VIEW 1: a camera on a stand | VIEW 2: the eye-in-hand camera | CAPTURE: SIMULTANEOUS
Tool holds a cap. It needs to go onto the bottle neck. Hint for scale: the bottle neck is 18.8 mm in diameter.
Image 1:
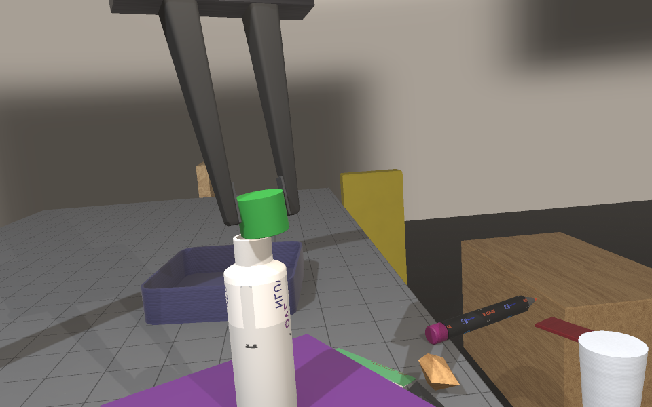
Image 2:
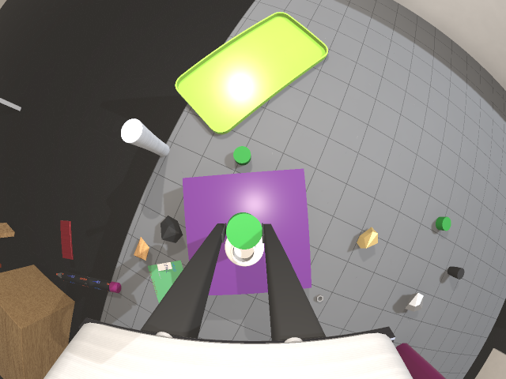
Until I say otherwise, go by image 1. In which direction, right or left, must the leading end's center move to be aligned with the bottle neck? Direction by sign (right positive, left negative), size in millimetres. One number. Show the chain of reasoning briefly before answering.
Leading end at (265, 231), bottle neck at (251, 236)
Gap along the axis ≈ 5.1 mm
Pushed straight on, it lands at (266, 242)
Its miss has a component of 13.8 px right
Scale that way ≈ 2.09 px/mm
Offset = 13.8 / 2.09 = 6.6 mm
Answer: -6.6

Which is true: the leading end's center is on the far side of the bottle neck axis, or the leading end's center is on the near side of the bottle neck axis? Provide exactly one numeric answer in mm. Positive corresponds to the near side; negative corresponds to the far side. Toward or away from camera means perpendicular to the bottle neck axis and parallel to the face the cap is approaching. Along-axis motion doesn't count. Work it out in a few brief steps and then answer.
Leading end at (265, 231), bottle neck at (251, 236)
Gap along the axis ≈ 5.1 mm
Pushed straight on, it lands at (266, 242)
Its miss has a component of 7.6 px to the near side
Scale that way ≈ 0.47 px/mm
Offset = 7.6 / 0.47 = 16.2 mm
Answer: +16.2

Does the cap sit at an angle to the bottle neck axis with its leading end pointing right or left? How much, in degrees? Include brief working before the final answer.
Leading end at (265, 231)
10 mm back along its center line: (261, 211)
If it were straight, that would be at (263, 210)
The difference has a component of 2.1 px left
At about 2.17 px/mm, that's 2.1 / 2.17 = 1.0 mm
Its rear end leans asin(1.0 / 10) = 6° that way, so its leading end points right
Answer: Right, 6°
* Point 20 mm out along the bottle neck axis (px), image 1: (248, 196)
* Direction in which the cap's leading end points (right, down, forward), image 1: [0.16, 0.97, 0.20]
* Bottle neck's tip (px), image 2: (243, 251)
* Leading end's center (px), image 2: (242, 228)
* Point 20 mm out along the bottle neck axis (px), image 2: (241, 257)
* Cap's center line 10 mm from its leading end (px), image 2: (243, 230)
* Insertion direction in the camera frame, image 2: [0.01, 0.06, 1.00]
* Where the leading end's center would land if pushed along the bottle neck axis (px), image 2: (243, 227)
